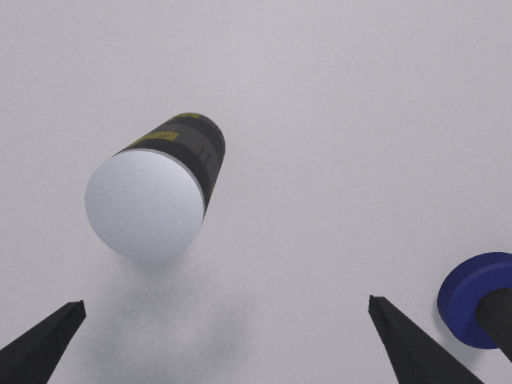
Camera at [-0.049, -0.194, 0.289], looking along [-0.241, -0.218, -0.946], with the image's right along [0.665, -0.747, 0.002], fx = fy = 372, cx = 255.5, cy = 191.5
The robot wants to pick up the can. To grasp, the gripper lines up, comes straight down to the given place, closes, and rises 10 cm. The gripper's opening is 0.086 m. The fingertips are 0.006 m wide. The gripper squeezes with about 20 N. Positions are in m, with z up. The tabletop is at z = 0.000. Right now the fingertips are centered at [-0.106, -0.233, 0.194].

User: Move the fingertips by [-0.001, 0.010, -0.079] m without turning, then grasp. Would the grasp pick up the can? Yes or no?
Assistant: No
